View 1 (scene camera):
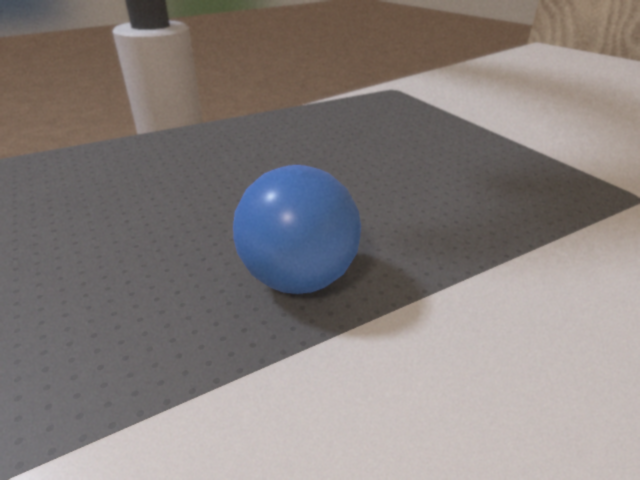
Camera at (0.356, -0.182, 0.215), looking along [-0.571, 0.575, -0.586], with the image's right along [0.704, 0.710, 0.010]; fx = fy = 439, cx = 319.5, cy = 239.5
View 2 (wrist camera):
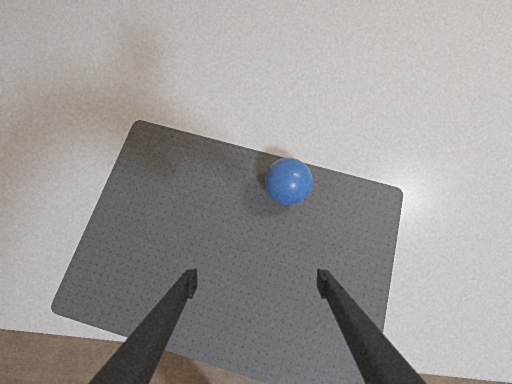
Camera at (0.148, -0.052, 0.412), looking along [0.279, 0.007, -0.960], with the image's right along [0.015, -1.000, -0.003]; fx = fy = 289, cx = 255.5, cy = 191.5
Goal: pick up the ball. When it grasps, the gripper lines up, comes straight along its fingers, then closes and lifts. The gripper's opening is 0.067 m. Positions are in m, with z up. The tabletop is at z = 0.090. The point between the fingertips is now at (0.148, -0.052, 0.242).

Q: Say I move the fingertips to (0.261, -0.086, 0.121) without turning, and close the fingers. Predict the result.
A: It's held firmly, and lifts cleanly.

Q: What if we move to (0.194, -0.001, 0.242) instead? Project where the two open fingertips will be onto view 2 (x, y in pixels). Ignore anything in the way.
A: (118, 196) and (228, 196)

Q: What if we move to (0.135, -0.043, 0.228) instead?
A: (186, 299) and (298, 299)
